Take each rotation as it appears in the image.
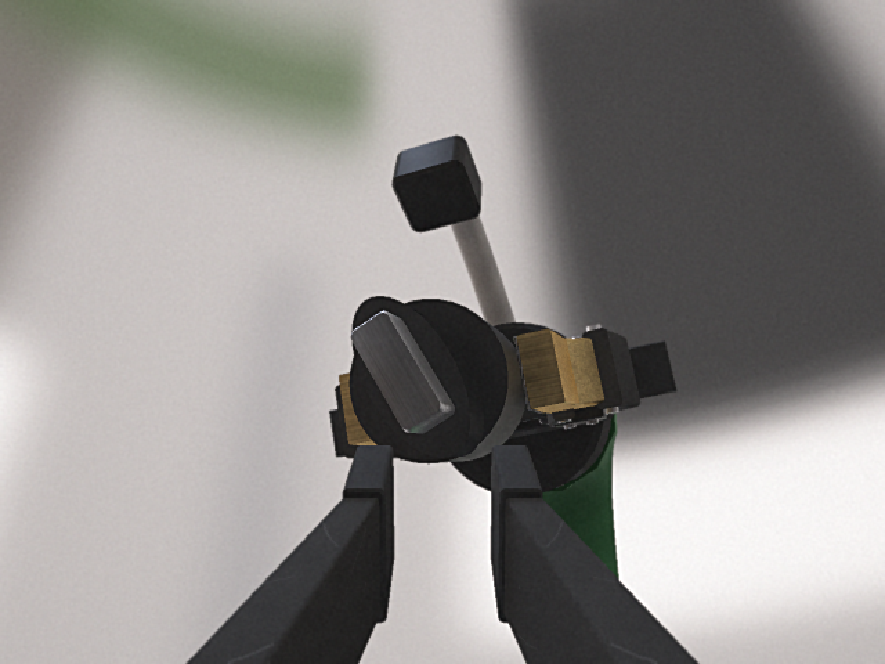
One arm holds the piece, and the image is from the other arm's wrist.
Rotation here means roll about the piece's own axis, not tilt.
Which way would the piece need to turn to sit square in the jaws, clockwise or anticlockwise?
Clockwise

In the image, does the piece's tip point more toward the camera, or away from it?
Toward

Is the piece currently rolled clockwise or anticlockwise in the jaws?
Anticlockwise
